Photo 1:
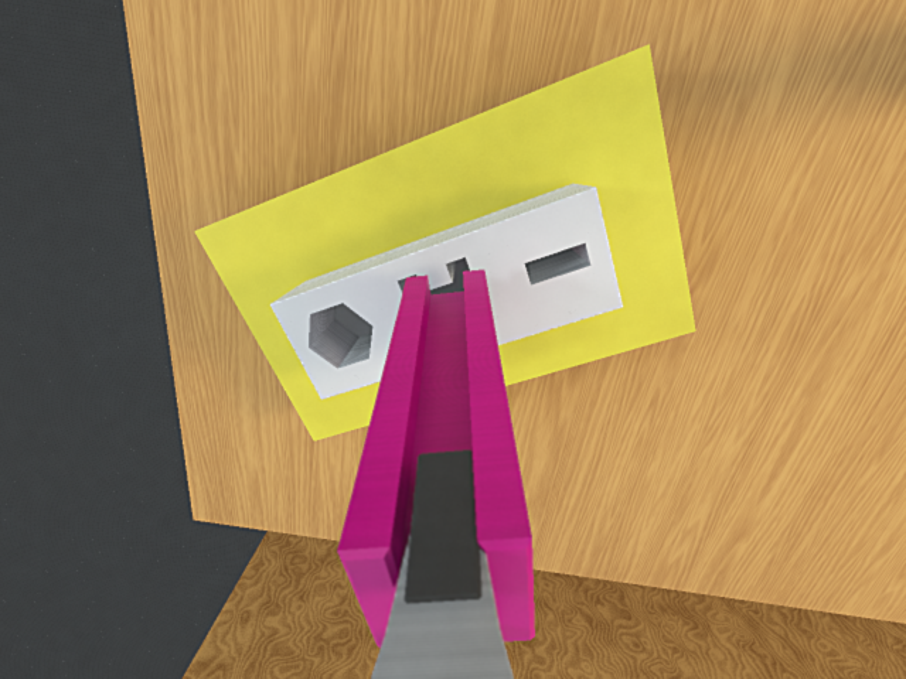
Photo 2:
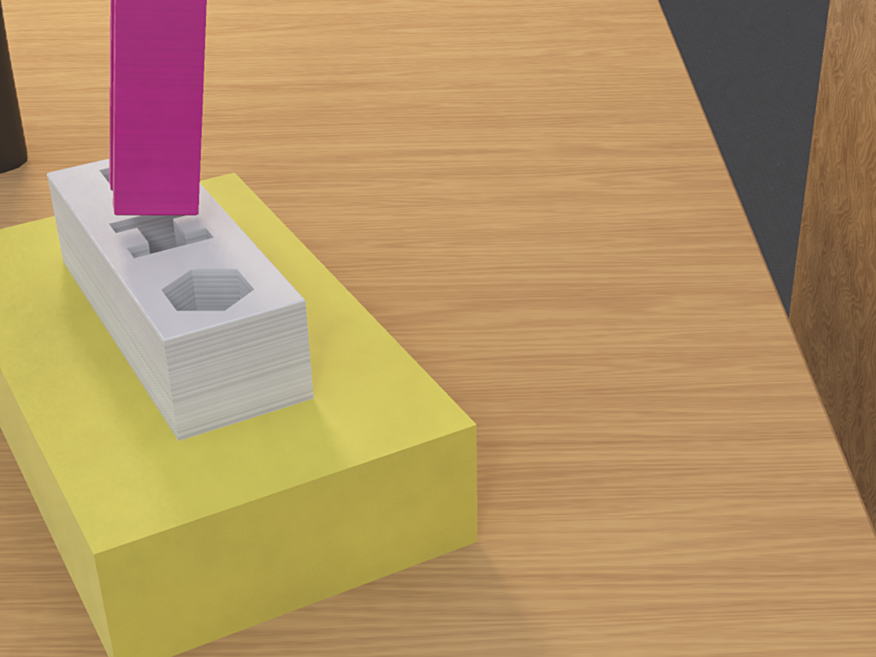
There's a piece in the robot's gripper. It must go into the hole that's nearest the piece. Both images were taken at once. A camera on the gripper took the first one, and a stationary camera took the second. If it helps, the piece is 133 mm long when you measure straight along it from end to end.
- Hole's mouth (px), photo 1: (443, 302)
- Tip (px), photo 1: (450, 307)
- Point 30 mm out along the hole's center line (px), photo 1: (438, 322)
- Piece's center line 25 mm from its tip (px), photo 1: (449, 333)
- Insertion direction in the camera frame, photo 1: [0.05, -0.38, 0.92]
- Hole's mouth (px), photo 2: (160, 230)
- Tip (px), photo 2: (153, 199)
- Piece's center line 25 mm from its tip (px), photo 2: (154, 145)
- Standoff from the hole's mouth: 13 mm
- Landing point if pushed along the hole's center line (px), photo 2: (157, 226)
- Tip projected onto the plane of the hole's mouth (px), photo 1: (451, 299)

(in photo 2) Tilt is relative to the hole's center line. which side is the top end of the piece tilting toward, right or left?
right

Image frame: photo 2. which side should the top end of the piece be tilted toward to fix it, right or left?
left

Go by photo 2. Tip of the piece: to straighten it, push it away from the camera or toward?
Away

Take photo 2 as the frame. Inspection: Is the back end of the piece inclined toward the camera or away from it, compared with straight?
The back end is inclined 2° away from the camera.

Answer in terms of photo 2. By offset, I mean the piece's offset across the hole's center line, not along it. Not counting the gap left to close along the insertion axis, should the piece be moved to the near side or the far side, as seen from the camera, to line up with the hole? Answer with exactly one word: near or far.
near

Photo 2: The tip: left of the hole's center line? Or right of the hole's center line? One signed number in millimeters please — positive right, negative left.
-1

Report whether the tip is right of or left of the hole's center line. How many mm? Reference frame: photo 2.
1 mm left

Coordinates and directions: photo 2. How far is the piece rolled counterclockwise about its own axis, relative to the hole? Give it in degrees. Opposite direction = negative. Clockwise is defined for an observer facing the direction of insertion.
-14

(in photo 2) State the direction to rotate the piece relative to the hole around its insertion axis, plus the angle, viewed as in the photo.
counterclockwise, 14°

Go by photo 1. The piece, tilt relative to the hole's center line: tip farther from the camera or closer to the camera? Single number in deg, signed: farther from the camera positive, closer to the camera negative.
-7

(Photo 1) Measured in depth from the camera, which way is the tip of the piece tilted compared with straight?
Toward the camera
